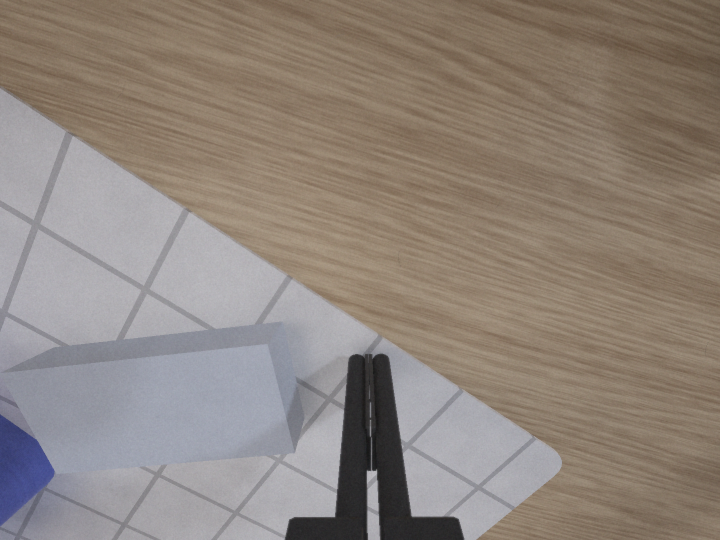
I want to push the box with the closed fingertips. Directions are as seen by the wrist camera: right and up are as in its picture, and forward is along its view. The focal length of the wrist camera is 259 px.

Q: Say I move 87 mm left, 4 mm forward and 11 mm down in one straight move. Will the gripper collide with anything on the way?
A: Yes.

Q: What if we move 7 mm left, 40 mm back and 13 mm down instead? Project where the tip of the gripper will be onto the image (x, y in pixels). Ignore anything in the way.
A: [353, 451]
